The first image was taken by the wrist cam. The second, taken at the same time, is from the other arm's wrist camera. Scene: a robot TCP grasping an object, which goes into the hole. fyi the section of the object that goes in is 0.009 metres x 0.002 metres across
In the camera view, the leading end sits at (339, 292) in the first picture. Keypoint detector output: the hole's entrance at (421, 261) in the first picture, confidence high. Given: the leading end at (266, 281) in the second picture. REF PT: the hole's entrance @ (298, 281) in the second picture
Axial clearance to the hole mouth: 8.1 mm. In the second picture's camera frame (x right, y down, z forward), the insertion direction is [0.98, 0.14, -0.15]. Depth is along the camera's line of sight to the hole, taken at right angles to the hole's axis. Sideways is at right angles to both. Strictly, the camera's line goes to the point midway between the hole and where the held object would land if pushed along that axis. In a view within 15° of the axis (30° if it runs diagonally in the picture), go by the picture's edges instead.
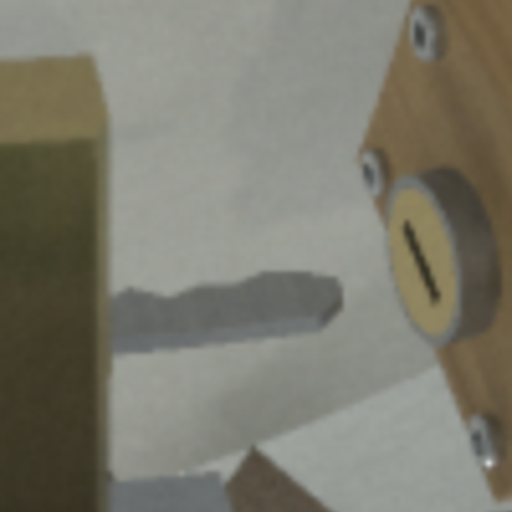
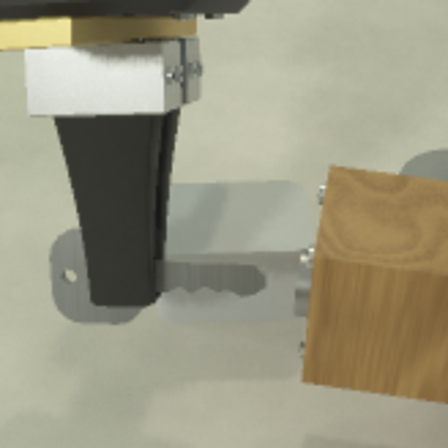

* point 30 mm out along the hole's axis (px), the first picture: (111, 328)
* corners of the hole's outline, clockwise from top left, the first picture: (407, 216), (441, 295), (434, 307), (402, 229)
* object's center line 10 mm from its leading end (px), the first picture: (235, 307)
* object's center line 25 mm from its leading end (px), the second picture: (170, 278)
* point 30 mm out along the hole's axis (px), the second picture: (183, 266)
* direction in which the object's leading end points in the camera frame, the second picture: [0.98, 0.04, -0.21]
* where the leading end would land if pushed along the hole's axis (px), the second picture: (297, 285)
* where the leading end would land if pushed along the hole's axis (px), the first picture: (418, 273)

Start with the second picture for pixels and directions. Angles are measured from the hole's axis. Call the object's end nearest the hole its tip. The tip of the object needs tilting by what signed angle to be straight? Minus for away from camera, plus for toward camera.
-3°

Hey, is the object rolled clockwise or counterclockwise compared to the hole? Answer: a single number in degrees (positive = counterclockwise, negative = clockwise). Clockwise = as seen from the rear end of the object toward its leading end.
28

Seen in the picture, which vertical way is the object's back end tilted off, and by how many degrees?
Down, 6°

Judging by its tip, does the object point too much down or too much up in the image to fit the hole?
up

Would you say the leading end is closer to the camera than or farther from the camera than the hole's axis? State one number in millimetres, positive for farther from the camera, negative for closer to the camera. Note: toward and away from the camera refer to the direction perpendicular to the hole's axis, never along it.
-1

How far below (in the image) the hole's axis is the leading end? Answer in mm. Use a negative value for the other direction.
1

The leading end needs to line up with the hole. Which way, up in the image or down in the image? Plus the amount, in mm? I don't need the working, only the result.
1 mm up
